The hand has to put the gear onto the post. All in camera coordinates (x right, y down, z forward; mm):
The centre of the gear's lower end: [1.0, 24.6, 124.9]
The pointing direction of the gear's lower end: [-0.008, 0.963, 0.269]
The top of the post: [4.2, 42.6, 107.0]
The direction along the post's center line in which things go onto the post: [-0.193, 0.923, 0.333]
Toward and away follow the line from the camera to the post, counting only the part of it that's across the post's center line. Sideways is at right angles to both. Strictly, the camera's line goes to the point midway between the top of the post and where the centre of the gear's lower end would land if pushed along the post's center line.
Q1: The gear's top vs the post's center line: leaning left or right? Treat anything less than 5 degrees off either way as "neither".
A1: Left
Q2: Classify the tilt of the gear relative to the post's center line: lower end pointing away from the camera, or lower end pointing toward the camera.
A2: Toward
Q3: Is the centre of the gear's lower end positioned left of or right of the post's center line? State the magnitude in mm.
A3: Left, 9 mm
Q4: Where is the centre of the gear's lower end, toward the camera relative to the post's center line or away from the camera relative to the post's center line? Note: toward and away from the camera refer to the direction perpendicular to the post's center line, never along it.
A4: Away
